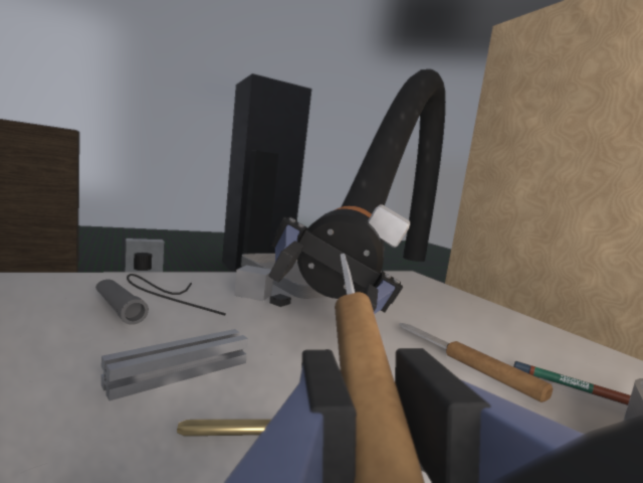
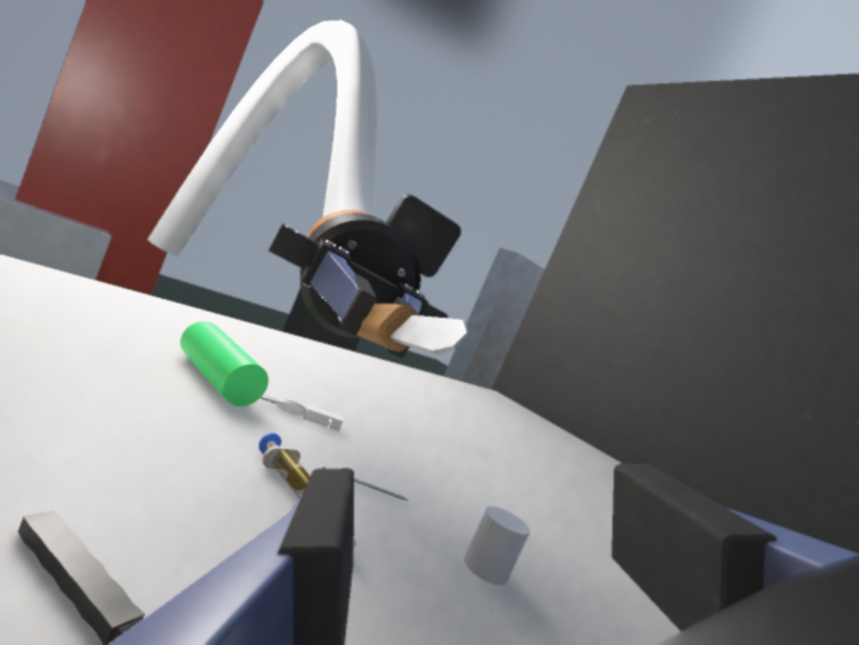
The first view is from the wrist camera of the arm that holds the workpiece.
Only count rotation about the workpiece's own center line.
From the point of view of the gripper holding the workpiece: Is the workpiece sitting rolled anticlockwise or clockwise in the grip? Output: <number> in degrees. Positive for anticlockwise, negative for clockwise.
19.5

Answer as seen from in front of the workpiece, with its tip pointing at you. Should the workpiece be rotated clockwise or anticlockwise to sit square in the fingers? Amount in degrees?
19.5° anticlockwise

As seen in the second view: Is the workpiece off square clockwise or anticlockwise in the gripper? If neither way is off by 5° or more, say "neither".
Clockwise

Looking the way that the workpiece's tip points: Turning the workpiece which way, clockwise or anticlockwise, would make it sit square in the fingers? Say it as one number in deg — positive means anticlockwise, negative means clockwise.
-19.5
